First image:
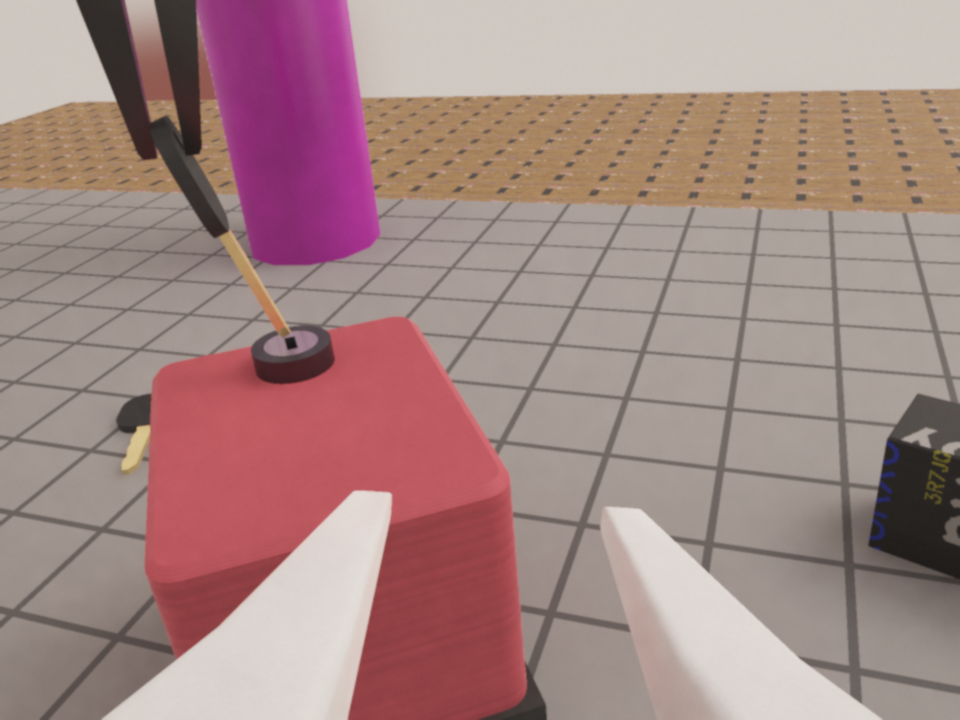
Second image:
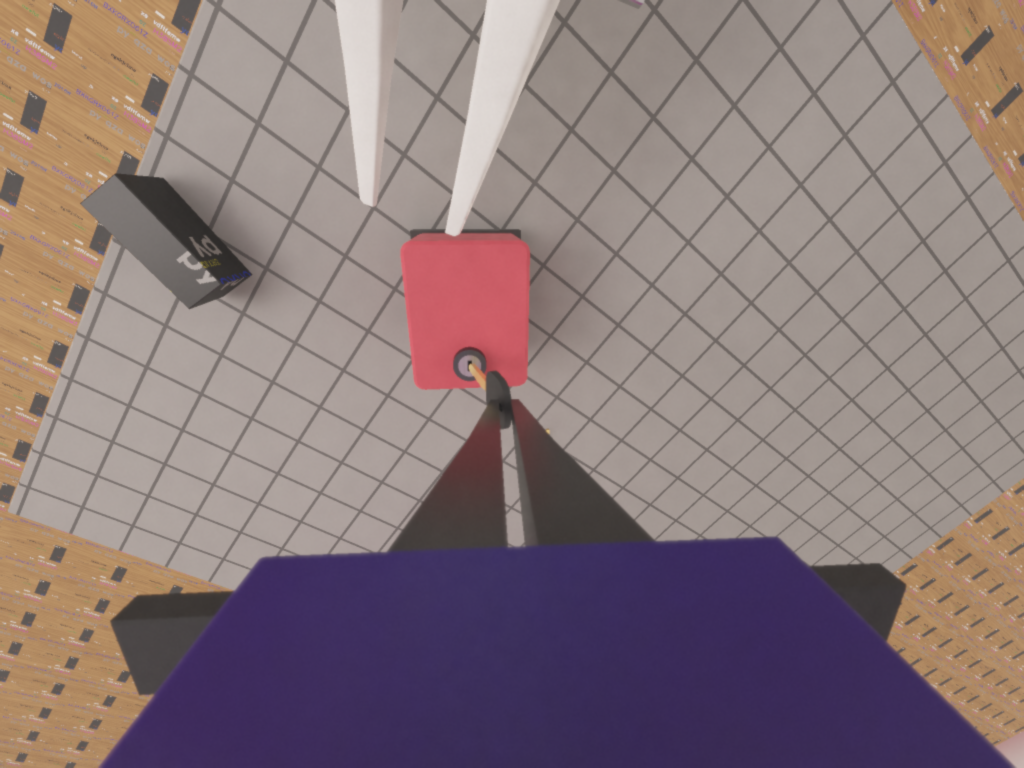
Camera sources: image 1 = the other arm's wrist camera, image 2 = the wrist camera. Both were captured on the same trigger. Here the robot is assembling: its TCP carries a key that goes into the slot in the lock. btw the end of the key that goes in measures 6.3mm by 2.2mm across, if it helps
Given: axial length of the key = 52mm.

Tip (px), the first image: x=286, y=334
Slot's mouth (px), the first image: x=291, y=343
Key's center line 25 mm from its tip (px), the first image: x=228, y=239
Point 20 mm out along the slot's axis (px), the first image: x=273, y=261
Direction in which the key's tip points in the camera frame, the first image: [0.37, 0.78, 0.50]
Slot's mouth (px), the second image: x=469, y=366
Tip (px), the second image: x=471, y=367
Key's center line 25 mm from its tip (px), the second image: x=486, y=386
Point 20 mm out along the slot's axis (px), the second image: x=469, y=380
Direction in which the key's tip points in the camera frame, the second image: [-0.39, -0.40, 0.83]
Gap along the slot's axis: 3 mm
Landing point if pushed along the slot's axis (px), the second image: x=471, y=365
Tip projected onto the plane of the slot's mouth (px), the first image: x=288, y=344
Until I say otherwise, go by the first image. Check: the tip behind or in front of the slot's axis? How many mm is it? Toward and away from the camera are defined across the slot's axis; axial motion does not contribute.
0 mm
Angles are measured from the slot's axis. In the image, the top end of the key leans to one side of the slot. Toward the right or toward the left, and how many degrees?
Toward the left, 17°
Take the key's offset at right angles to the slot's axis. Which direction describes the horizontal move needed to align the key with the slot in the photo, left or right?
Right
